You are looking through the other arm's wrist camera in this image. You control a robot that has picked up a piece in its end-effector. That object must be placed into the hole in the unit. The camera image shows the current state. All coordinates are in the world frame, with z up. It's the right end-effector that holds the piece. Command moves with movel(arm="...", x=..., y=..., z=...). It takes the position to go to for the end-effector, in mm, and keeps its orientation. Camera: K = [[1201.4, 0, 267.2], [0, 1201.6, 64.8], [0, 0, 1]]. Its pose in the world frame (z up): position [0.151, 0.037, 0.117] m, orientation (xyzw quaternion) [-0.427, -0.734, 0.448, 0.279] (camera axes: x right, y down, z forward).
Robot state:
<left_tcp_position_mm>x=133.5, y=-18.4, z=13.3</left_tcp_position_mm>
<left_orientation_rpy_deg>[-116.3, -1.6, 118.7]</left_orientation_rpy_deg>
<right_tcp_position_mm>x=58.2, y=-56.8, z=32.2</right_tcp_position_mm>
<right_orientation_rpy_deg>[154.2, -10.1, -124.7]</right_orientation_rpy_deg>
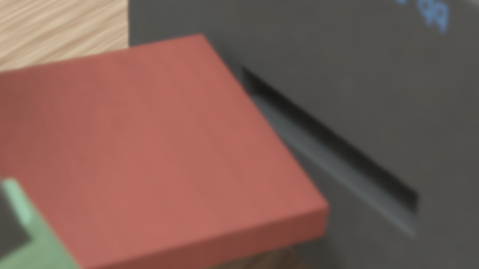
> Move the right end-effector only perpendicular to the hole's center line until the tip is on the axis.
movel(arm="right", x=62.0, y=-49.7, z=32.5)
